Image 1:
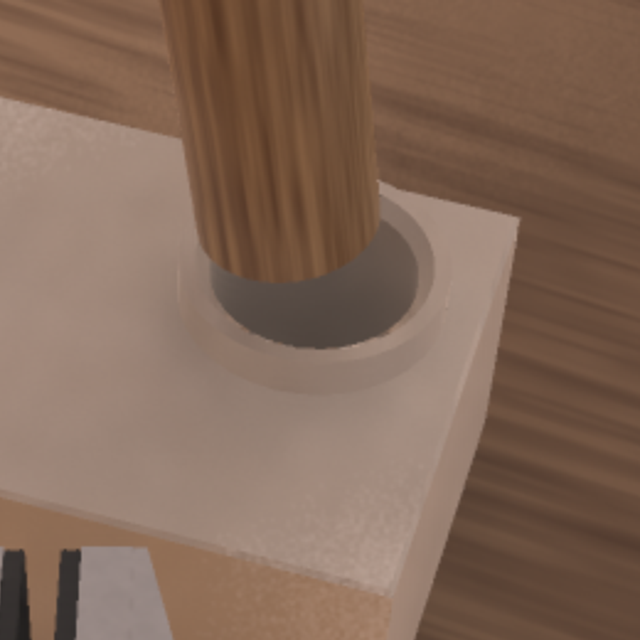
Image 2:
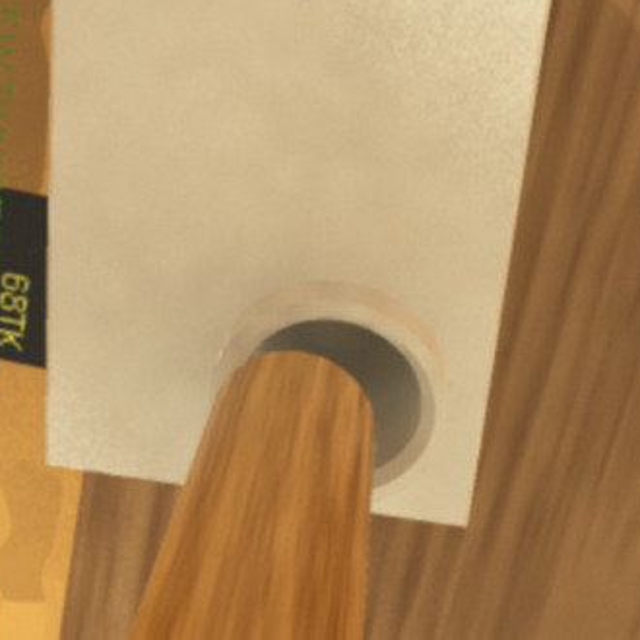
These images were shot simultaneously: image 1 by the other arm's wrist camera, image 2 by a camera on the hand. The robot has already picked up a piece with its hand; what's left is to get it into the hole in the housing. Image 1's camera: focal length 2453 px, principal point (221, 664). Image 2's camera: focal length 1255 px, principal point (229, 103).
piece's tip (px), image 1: (288, 218)
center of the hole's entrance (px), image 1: (315, 261)
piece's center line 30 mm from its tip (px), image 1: (265, 34)
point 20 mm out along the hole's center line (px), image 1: (324, 151)
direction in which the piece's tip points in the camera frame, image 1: [0.12, 0.61, 0.78]
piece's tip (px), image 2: (292, 428)
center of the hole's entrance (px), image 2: (328, 406)
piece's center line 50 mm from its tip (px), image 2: (249, 633)
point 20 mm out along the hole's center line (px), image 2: (318, 486)
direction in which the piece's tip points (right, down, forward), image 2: [0.14, -0.20, 0.97]
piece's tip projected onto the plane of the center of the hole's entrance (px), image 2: (299, 386)
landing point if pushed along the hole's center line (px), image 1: (284, 280)
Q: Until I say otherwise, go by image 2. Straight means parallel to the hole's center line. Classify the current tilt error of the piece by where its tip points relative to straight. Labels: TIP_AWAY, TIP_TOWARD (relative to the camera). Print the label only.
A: TIP_AWAY
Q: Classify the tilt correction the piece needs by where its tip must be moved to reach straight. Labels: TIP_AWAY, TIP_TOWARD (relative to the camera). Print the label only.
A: TIP_TOWARD
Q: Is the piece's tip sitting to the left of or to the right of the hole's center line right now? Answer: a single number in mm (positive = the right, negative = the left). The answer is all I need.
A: -4.9
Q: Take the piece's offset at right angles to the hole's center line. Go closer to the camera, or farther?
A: Farther.
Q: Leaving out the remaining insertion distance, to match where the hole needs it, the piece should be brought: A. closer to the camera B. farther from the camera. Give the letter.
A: B
